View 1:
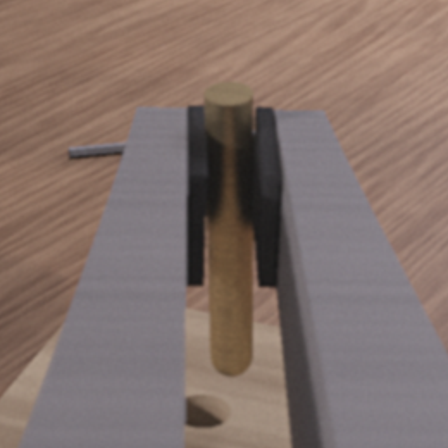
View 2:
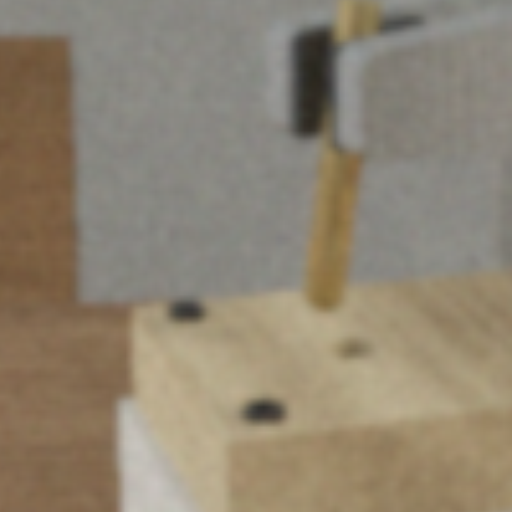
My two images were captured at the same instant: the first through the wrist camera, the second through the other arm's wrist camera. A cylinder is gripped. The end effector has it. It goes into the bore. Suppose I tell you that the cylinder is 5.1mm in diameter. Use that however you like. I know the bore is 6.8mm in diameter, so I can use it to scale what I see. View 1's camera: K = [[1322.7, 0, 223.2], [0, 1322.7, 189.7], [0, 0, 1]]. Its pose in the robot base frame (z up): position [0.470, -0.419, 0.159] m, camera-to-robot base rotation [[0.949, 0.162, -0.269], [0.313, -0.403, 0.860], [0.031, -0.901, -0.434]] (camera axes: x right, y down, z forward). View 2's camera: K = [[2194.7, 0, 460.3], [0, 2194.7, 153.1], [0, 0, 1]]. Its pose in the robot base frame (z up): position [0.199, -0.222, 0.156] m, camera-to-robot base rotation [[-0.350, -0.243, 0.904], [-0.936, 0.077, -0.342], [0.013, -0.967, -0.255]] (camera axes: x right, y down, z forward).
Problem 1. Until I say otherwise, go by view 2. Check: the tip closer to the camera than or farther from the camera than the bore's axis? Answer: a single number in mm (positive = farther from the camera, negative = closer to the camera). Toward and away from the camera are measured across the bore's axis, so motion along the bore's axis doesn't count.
1.4

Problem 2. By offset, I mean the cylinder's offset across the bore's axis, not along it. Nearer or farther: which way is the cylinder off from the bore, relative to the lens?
Farther

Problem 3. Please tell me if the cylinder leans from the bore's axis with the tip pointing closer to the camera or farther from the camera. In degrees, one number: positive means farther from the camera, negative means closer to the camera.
-2

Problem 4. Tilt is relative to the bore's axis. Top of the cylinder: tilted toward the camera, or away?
Away

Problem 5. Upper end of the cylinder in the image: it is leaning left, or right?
right

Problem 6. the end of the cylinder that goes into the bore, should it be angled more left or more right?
right
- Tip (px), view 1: (231, 371)
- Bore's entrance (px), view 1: (202, 411)
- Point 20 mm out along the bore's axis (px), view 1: (206, 261)
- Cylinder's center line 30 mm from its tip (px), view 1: (229, 152)
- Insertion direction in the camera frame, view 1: [-0.03, 0.90, 0.43]
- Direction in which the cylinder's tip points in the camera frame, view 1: [0.01, 0.84, 0.54]
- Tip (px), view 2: (321, 311)
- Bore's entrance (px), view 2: (354, 348)
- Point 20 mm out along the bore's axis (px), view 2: (354, 184)
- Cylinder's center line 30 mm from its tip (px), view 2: (353, 61)
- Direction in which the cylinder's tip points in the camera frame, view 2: [-0.13, 0.97, 0.21]
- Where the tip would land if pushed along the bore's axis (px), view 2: (321, 344)
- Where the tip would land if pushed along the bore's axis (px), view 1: (230, 400)
